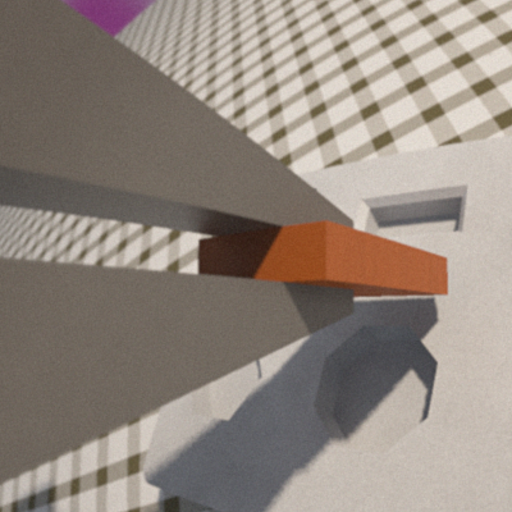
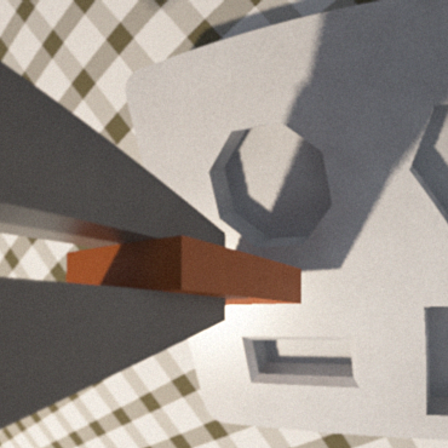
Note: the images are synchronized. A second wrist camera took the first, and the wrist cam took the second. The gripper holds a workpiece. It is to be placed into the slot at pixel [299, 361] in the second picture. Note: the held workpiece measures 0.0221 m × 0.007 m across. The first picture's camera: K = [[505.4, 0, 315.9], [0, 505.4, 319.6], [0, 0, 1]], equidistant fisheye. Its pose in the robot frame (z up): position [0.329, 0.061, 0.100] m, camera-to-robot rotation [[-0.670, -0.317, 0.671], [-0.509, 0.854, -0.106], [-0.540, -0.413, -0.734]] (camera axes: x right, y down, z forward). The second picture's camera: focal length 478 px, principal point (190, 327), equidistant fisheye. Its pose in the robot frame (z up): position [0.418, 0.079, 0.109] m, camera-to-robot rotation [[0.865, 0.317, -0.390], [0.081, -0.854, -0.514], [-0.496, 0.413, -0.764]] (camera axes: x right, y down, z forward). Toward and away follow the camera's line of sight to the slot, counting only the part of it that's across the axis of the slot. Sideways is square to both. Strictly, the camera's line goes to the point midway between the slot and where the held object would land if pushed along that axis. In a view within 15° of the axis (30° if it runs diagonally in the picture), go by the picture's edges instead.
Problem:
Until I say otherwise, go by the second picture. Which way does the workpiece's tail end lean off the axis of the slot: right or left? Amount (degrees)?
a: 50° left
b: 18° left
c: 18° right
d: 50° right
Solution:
b

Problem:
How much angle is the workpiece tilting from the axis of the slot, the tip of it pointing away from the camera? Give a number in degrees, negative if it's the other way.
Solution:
17

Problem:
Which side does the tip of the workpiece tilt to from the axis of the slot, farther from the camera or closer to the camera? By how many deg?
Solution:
17° farther

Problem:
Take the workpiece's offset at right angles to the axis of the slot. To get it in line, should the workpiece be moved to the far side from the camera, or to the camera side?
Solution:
To the far side from the camera, 11.8 mm.

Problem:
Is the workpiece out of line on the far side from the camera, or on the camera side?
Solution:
On the camera side, 11.8 mm.

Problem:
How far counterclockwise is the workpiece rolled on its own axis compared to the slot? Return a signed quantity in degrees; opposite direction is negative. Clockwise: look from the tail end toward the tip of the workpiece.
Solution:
0

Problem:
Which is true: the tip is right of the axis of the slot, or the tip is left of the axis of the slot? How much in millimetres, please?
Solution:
18.5 mm left
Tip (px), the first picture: (394, 278)
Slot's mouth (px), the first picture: (407, 214)
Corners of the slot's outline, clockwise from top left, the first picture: (365, 204), (459, 191), (455, 226), (358, 236)
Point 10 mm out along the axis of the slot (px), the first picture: (388, 188)
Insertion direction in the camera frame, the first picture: [0.54, 0.41, 0.73]
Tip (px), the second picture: (252, 288)
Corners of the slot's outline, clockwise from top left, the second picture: (249, 342), (348, 343), (351, 380), (256, 377)
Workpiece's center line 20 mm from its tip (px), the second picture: (200, 280)
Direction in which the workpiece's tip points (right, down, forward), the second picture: [0.57, 0.00, 0.82]
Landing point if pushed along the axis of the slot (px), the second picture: (266, 276)
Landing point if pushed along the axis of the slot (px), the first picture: (410, 296)

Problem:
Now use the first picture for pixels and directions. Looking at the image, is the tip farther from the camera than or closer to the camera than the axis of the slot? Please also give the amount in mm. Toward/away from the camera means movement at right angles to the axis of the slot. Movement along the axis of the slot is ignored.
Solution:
19.2 mm closer

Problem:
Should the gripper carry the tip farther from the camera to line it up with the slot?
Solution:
Yes
